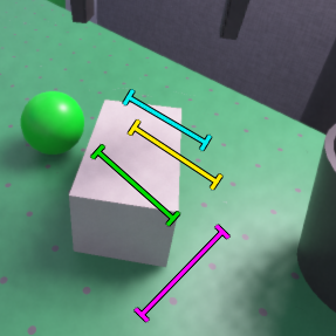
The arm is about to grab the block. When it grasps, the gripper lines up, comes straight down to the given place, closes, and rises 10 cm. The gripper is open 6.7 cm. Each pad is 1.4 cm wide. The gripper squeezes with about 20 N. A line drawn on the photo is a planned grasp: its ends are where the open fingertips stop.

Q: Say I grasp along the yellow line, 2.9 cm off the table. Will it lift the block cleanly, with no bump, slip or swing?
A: No.
